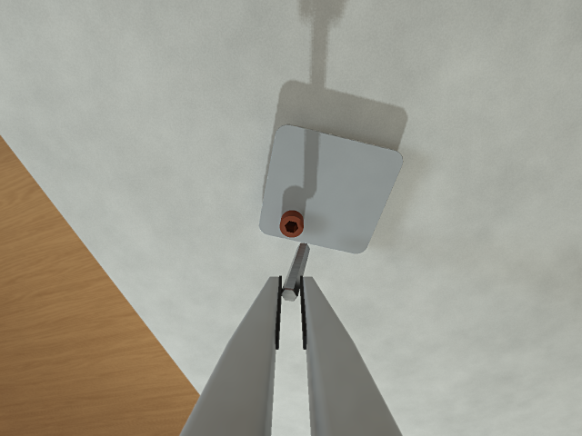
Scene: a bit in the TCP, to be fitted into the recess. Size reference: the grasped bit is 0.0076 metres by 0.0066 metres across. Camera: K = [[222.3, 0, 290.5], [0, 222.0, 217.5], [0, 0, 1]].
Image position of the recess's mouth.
(291, 227)
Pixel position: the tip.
(303, 247)
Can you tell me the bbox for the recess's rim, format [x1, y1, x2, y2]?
[284, 221, 298, 232]
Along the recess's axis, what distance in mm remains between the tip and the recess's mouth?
7 mm
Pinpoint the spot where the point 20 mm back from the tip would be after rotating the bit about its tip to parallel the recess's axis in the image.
(304, 268)
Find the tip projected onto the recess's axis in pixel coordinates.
(291, 232)
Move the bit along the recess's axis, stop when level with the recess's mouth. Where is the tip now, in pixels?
(303, 241)
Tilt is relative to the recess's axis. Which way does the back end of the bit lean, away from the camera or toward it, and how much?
Toward the camera, 2 degrees.
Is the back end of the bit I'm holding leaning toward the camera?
Yes.
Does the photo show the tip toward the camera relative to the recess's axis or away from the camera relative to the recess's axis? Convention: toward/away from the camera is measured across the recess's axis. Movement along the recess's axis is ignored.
Away
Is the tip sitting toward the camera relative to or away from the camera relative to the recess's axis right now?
Away
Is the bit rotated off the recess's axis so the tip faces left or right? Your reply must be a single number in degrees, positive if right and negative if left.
9
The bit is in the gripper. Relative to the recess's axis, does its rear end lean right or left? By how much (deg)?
9° left
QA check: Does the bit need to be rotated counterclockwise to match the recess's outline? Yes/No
No
